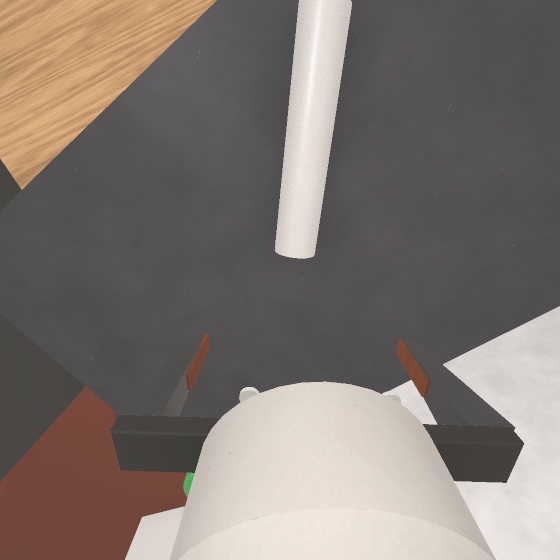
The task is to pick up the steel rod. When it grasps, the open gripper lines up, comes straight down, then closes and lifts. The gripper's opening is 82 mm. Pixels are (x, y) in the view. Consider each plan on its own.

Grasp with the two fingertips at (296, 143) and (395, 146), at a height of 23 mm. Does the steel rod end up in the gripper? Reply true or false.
false

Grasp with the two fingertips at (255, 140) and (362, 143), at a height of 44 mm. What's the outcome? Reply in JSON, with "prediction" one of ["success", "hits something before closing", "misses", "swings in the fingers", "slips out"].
{"prediction": "misses"}

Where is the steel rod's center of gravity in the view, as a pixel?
(307, 145)
